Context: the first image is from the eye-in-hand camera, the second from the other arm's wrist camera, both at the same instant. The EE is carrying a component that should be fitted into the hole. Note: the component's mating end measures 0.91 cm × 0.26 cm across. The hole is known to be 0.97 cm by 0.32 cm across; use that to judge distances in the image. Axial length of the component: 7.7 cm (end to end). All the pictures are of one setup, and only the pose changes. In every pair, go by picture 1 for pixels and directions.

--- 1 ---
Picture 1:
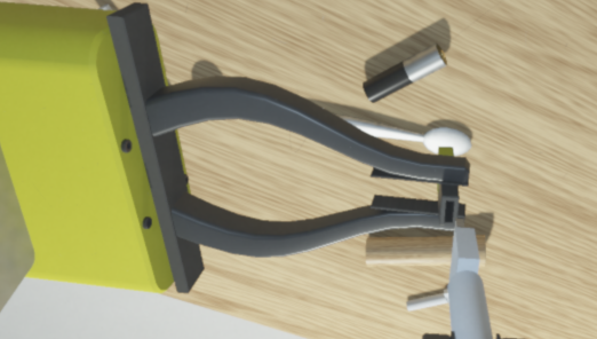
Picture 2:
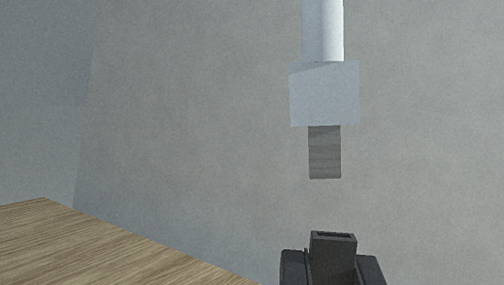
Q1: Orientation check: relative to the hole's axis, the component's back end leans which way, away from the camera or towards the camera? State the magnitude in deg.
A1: Towards, 7°

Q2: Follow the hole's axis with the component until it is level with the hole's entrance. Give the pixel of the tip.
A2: (455, 202)

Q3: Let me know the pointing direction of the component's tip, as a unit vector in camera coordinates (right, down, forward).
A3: [0.01, -0.46, 0.89]

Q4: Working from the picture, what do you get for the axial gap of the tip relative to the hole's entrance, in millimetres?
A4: 16.2 mm

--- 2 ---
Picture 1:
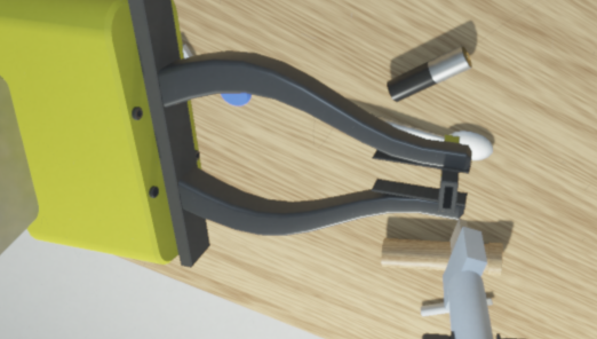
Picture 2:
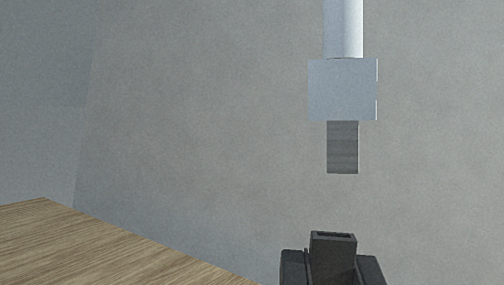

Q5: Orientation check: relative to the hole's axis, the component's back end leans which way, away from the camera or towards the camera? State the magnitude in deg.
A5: Towards, 5°

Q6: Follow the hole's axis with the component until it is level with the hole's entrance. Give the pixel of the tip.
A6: (458, 202)

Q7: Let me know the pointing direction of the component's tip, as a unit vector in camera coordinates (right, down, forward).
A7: [0.01, -0.46, 0.89]

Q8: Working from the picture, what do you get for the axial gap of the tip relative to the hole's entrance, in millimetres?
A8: 17.5 mm
